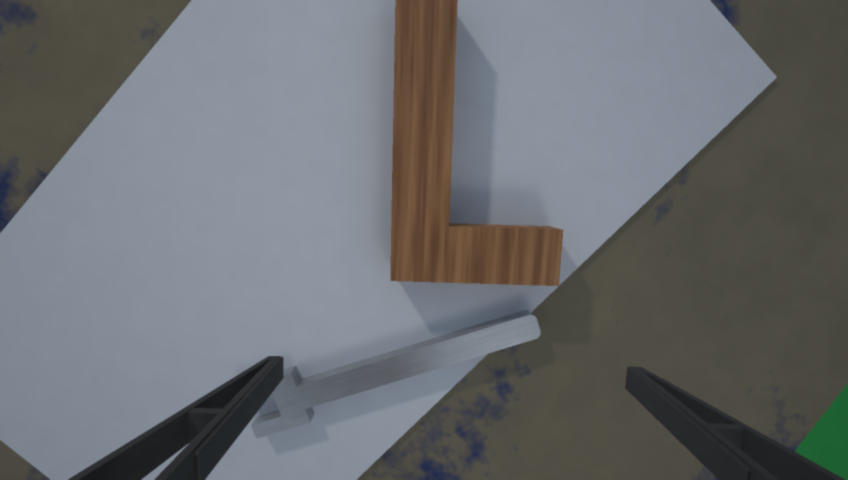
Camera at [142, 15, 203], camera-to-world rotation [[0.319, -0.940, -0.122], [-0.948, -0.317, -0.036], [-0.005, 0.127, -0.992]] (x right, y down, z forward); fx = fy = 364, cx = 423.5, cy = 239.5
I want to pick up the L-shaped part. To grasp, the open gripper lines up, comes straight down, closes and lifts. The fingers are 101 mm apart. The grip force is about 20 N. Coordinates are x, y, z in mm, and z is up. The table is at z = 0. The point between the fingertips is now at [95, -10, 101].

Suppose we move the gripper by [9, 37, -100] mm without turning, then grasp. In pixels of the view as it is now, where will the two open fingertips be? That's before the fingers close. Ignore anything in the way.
[292, 248] and [472, 253]

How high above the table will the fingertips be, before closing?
1 mm

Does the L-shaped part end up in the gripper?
No
